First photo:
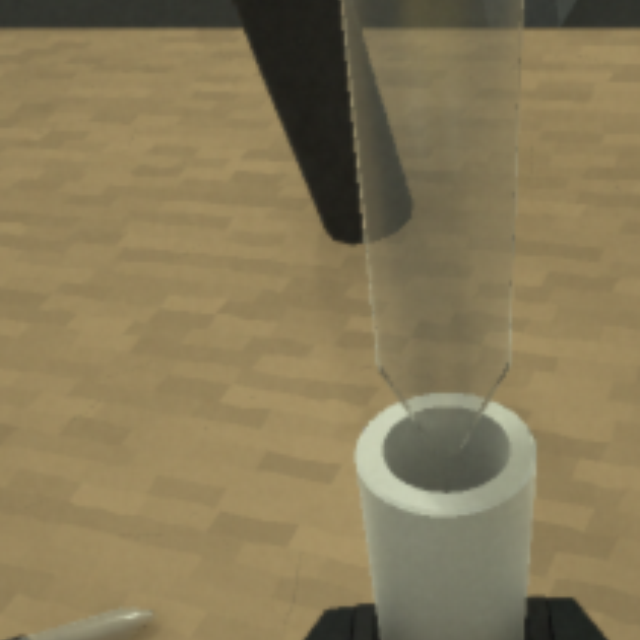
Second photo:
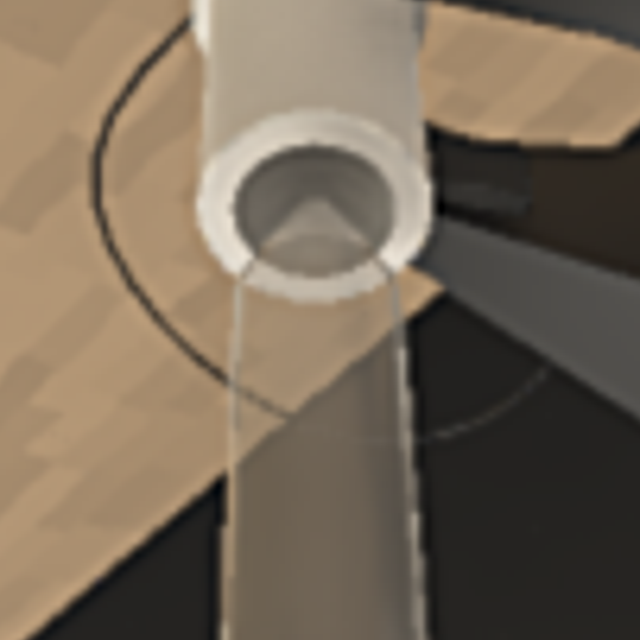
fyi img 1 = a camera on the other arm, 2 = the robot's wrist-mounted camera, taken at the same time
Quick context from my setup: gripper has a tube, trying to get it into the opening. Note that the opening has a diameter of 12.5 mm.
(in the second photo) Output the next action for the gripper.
It's lined up and straight, so slide it straight in.
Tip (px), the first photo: (446,446)
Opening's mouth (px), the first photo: (447,447)
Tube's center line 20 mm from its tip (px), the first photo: (441,265)
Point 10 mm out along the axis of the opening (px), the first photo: (444,365)
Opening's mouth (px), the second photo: (315,212)
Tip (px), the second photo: (315,214)
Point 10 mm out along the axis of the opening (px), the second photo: (317,294)
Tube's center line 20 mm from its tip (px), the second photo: (319,387)
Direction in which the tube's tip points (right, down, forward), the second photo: [-0.10, -0.67, 0.73]
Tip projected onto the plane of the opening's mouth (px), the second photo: (315,212)
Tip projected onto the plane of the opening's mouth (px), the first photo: (447,447)
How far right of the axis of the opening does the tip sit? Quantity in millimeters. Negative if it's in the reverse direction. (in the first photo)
0.0
